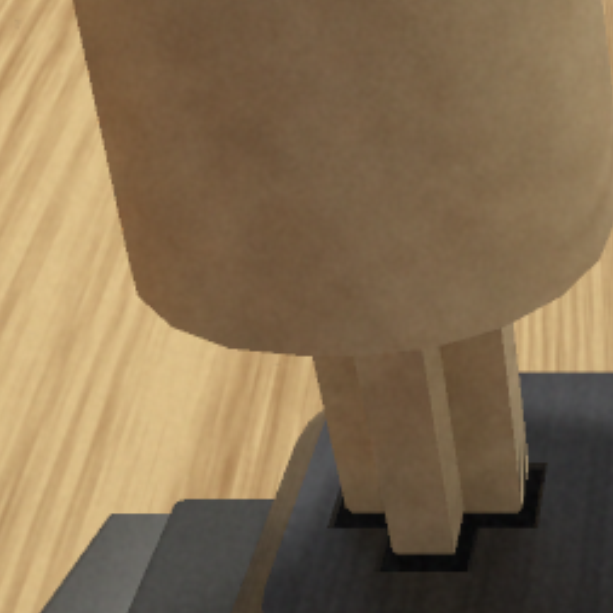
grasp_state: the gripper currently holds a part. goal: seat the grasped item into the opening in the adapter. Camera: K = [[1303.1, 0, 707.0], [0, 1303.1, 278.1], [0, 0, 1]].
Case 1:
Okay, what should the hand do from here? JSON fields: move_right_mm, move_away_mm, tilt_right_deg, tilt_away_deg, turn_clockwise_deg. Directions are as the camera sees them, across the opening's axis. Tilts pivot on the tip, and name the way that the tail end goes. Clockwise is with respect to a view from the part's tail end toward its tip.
{"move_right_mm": 0.0, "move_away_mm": 0.0, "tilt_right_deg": 0, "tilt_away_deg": 0, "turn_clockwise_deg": 0}
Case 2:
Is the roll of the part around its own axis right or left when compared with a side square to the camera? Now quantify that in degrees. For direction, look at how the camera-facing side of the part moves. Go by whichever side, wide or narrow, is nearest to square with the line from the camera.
Left, 16 degrees
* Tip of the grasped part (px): (439, 492)
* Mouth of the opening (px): (440, 494)
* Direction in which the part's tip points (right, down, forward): [0.00, 0.82, 0.58]
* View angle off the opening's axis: 47 degrees
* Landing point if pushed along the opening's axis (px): (440, 494)
